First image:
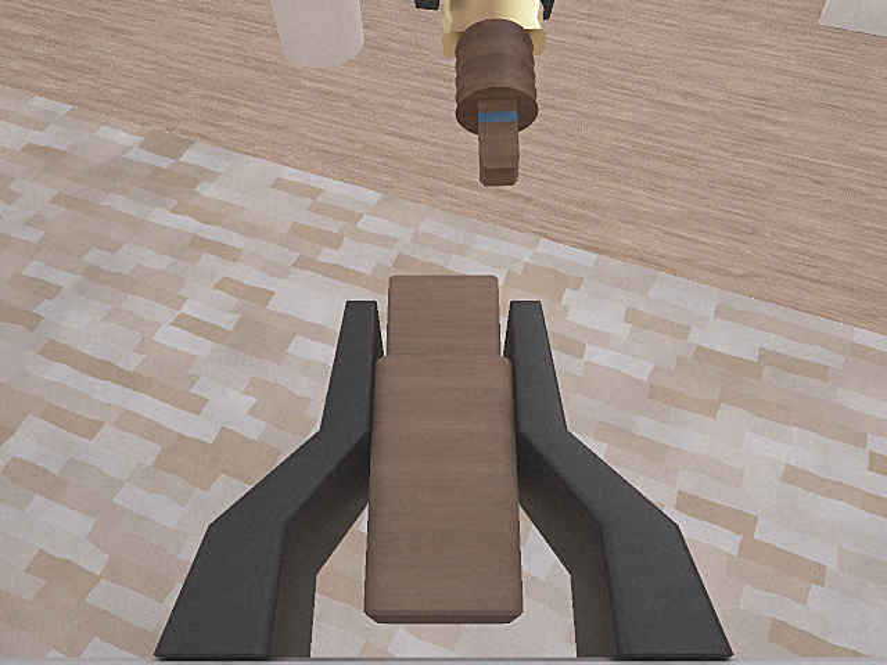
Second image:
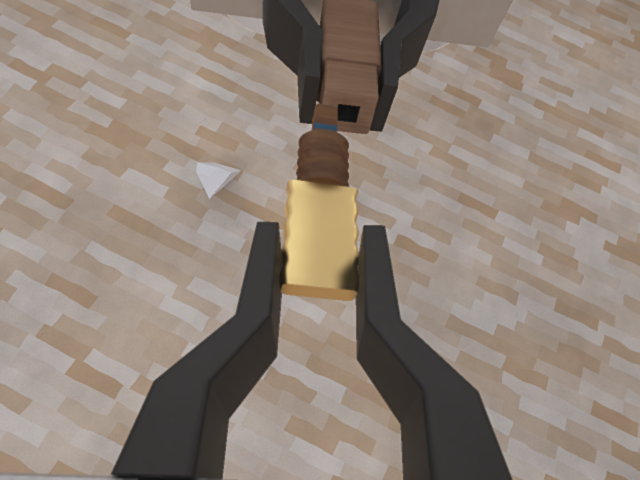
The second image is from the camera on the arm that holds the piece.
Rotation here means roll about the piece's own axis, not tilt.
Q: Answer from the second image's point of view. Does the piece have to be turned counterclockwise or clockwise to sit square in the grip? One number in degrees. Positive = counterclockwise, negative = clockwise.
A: 9

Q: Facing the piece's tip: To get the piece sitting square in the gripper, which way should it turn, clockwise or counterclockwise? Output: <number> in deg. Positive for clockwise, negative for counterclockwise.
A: 9

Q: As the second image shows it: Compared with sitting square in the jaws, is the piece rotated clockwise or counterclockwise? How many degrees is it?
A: clockwise, 9 degrees
